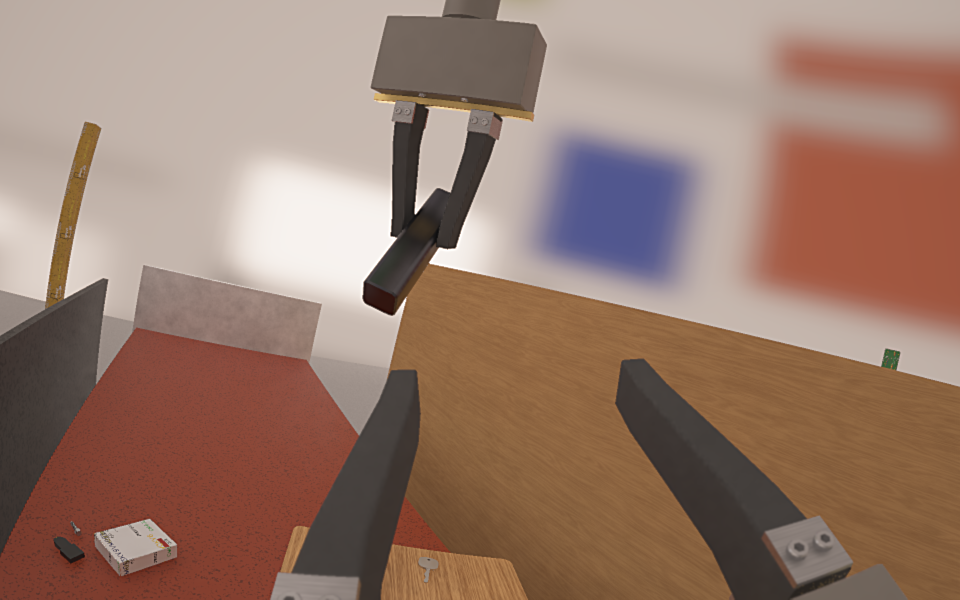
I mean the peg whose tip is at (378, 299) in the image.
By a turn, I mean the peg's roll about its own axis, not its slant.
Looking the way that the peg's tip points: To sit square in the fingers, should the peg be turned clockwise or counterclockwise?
clockwise

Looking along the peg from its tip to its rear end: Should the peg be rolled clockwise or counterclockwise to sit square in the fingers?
counterclockwise

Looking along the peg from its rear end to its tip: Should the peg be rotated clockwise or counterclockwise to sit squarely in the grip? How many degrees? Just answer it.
15° clockwise

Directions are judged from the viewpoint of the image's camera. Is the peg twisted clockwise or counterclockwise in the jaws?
clockwise
